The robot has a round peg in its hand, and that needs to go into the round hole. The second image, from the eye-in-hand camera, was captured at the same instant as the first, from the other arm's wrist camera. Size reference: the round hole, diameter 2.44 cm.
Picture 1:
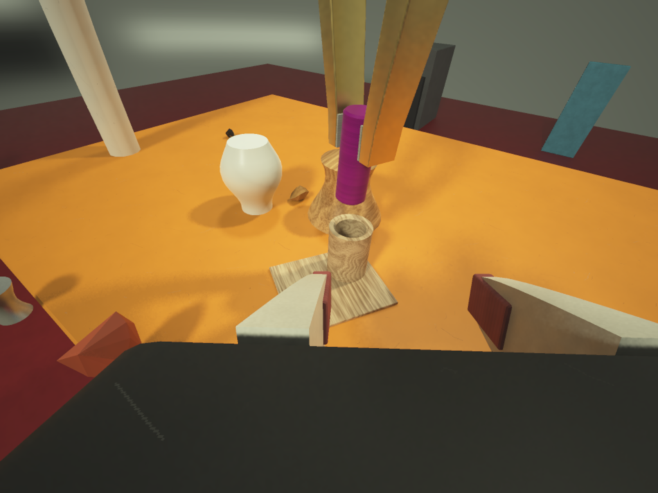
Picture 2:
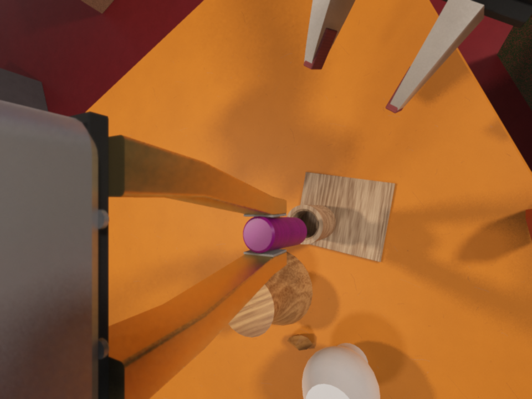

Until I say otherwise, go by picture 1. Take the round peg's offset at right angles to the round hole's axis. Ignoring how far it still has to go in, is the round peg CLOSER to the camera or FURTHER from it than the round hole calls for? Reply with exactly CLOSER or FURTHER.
FURTHER

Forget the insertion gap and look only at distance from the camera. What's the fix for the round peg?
Move it toward the camera.

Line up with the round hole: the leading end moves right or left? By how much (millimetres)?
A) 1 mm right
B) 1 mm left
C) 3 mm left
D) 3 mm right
D

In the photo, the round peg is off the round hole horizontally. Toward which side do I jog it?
The right side

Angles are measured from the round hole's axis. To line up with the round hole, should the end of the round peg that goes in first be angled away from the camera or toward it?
toward

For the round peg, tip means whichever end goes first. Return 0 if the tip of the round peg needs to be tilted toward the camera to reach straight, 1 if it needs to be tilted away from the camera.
0
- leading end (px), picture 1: (350, 197)
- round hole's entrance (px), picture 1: (351, 226)
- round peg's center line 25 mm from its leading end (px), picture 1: (354, 166)
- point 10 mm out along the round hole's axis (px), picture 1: (352, 216)
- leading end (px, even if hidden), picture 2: (294, 231)
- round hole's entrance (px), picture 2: (303, 224)
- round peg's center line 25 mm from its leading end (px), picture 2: (281, 232)
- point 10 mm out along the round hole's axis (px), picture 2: (299, 225)
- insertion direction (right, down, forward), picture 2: [0.46, 0.02, 0.89]
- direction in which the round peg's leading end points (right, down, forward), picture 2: [0.45, 0.07, 0.89]
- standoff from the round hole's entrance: 25 mm
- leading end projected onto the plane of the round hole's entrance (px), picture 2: (304, 229)
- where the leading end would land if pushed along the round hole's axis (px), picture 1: (347, 224)

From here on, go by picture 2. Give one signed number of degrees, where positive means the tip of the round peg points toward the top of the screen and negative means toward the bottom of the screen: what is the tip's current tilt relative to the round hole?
-2

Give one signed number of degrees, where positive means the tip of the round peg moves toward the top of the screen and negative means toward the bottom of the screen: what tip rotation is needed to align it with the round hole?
2
